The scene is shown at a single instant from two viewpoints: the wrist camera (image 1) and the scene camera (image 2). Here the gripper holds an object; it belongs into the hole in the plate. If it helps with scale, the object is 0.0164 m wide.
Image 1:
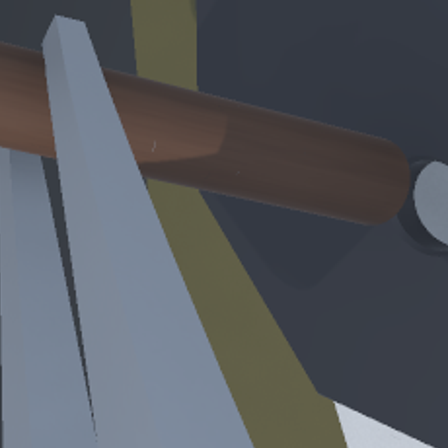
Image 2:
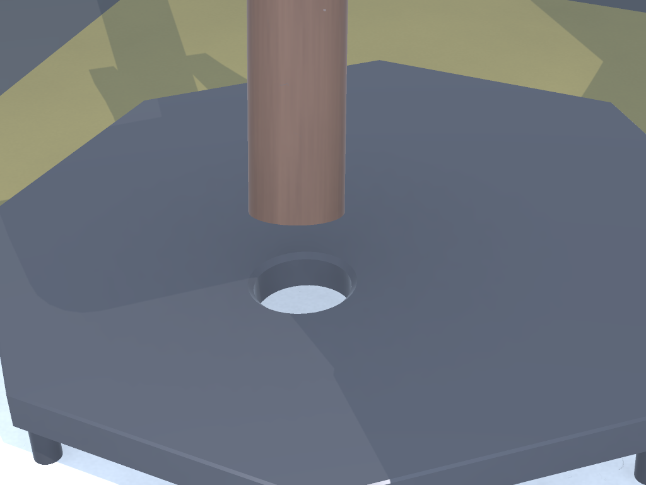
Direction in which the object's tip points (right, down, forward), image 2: [-0.01, 0.95, 0.31]
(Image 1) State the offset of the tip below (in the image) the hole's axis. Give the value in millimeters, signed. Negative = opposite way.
-5.6
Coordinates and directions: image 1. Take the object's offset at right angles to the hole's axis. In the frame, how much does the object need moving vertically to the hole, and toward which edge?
5.6 mm, toward the bottom edge
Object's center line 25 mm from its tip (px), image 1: [263, 155]
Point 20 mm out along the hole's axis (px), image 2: [295, 180]
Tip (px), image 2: [296, 211]
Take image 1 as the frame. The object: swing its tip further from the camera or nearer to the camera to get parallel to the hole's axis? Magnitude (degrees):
0 degrees
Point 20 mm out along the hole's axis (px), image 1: [349, 215]
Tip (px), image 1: [372, 181]
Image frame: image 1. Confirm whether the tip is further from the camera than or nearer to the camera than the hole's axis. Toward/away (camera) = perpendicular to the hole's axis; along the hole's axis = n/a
Further
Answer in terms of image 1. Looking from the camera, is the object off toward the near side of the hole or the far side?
Far side
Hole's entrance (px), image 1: [428, 205]
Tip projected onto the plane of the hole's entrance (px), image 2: [299, 262]
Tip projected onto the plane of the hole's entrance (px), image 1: [413, 176]
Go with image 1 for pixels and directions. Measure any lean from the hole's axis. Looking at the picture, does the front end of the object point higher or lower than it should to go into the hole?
lower
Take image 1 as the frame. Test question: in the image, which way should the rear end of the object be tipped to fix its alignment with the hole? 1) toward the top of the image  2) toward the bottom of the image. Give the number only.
2
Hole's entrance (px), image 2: [302, 281]
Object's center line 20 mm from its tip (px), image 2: [297, 95]
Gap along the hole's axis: 10.5 mm
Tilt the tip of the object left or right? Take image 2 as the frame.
Right
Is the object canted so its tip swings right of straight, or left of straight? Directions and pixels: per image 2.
Left
